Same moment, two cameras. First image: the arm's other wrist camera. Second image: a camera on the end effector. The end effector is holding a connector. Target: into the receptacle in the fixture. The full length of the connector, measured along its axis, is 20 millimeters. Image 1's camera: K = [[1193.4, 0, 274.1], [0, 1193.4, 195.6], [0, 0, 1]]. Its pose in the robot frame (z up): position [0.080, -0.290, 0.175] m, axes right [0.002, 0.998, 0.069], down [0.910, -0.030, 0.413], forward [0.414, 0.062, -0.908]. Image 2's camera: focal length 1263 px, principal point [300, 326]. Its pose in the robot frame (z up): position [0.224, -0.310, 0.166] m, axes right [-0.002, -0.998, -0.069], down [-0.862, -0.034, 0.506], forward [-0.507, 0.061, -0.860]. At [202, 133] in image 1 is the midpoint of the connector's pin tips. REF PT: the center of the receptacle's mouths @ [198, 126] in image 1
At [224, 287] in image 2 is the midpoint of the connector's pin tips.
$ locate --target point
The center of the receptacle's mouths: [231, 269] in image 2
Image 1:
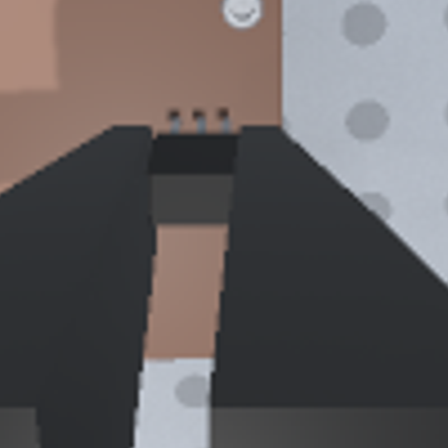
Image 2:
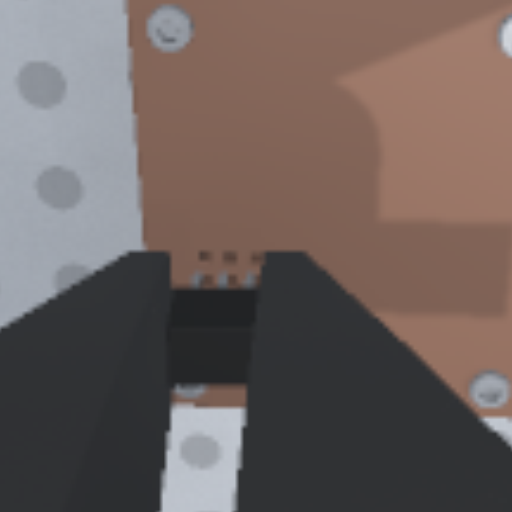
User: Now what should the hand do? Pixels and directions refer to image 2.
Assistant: Swing the connector's tail end 3.1 degrees to the left and 3.9 degrees further from the camera, pivoting on its tip. Move the connector 0.6 mm nearer to the camera. Then slide it straight in.

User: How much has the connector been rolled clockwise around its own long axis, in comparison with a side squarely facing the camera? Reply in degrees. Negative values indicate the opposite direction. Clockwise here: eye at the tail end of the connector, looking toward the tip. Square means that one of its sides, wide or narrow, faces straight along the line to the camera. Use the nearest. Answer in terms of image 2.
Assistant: -7.9
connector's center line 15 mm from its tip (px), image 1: [195, 181]
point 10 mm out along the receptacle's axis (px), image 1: [199, 153]
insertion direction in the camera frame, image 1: [-0.07, -0.41, 0.91]
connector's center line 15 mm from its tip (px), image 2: [217, 339]
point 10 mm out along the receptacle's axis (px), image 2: [222, 305]
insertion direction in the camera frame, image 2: [0.07, -0.51, 0.86]
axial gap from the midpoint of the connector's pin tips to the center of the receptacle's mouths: 4.1 mm
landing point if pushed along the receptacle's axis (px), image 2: [227, 272]
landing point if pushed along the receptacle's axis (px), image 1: [201, 123]

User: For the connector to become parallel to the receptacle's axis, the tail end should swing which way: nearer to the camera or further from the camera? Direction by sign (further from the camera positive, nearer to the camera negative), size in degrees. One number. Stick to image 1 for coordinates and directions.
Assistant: -3.0
